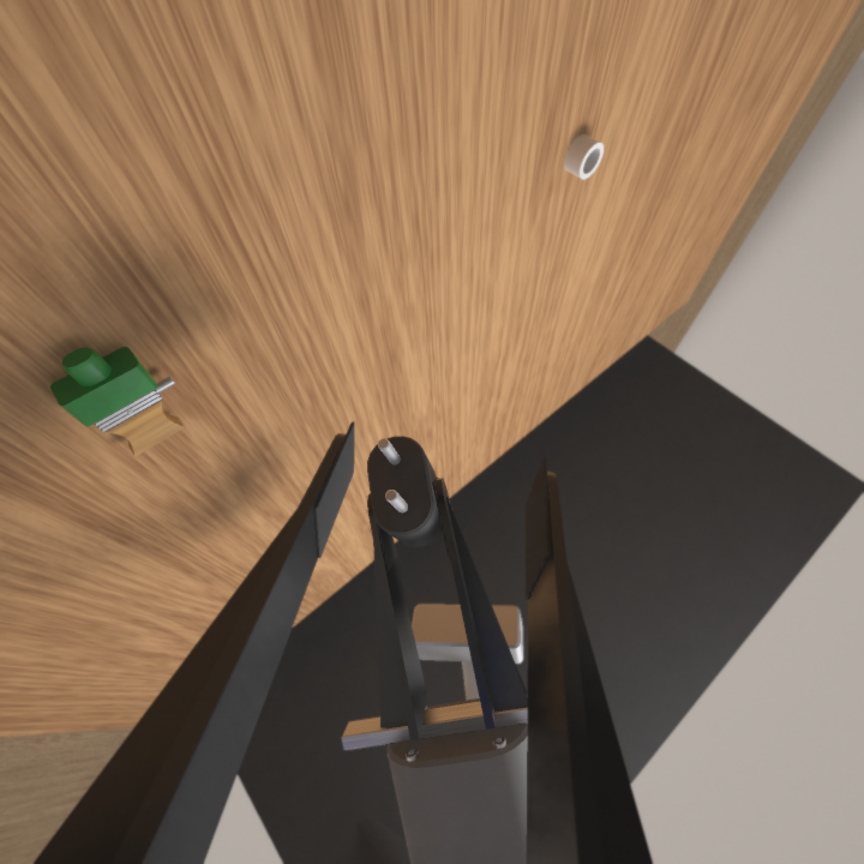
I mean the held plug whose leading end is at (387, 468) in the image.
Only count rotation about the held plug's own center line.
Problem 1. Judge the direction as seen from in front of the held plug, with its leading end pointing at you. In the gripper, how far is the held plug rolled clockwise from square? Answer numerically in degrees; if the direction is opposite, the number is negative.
-1

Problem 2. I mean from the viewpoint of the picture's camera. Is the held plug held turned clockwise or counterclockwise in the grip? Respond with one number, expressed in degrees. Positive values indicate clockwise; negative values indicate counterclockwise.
-1

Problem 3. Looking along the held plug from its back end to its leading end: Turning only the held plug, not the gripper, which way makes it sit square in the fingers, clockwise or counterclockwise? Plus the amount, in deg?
counterclockwise, 1°

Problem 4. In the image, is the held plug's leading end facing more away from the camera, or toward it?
toward
